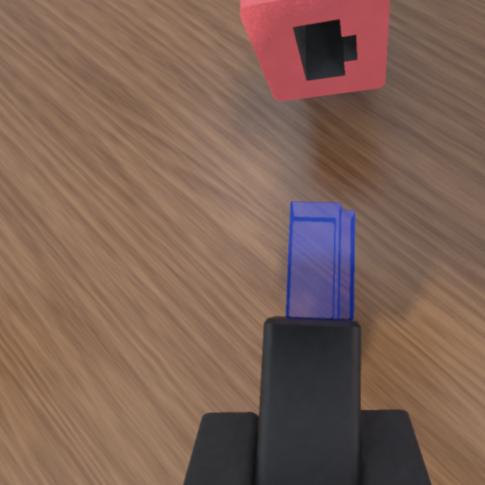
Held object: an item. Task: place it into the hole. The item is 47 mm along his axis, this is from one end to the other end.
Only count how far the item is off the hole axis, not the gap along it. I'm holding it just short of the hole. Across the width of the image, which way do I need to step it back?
To the right.

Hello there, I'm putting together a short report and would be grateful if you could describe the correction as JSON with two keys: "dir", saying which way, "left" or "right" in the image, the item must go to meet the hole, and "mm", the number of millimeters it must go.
{"dir": "right", "mm": 1.6}

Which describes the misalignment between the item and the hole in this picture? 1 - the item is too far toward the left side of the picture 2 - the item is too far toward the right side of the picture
1

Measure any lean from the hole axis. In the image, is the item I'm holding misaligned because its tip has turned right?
Yes

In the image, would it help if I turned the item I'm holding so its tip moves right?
No

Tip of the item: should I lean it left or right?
Left.

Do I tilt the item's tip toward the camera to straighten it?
No.
